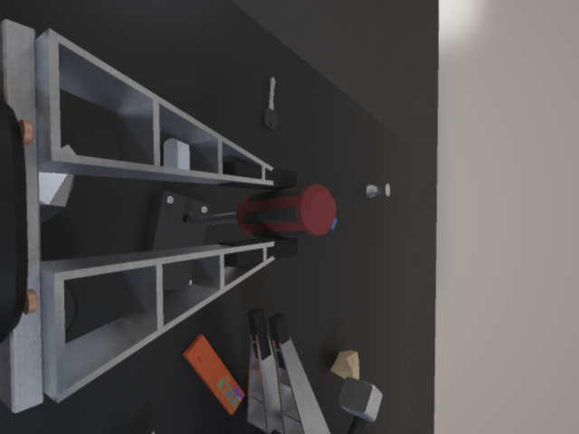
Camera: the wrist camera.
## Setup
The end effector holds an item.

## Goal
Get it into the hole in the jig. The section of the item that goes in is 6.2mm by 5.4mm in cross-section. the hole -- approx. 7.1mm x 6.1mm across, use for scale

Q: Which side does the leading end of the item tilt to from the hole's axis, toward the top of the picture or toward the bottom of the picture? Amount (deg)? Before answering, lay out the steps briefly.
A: Leading end at (189, 221)
50 mm back along its center line: (227, 218)
If it were straight, that would be at (240, 222)
The difference has a component of 3.8 px toward the top of the picture
At about 1.66 px/mm, that's 3.8 / 1.66 = 2.3 mm
Its rear end leans asin(2.3 / 50) = 3° that way, so its leading end points toward the bottom of the picture
Answer: down, 3 degrees
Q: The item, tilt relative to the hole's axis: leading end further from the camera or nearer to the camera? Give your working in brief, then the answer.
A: Leading end at (189, 221)
50 mm back along its center line: (227, 218)
If it were straight, that would be at (240, 222)
The difference has a component of 11.7 px nearer to the camera
At about 1.22 px/mm, that's 11.7 / 1.22 = 9.6 mm
Its rear end leans asin(9.6 / 50) = 11° that way, so its leading end points further from the camera
Answer: further
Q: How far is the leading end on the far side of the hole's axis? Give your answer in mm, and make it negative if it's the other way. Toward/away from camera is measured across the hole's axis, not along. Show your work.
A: Leading end at (189, 221), hole at (186, 218)
Gap along the axis ≈ 9.0 mm
Pushed straight in, it lands at (181, 221)
Its miss has a component of 5.4 px nearer to the camera
Scale that way ≈ 1.18 px/mm
Offset = 5.4 / 1.18 = 4.6 mm
Answer: -4.6
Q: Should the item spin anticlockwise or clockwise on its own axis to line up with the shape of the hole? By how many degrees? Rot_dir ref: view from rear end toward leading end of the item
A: Hard to tell from this view: somewhere between 24 degrees clockwise and 9 degrees anticlockwise. A closer look or another angle would help.
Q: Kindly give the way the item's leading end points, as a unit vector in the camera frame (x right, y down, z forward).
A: [-0.67, 0.05, 0.74]
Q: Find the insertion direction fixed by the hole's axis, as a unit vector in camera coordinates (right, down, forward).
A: [-0.80, 0.01, 0.60]
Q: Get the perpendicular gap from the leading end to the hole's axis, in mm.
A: 5.1 mm
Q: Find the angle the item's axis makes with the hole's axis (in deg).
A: 11 degrees
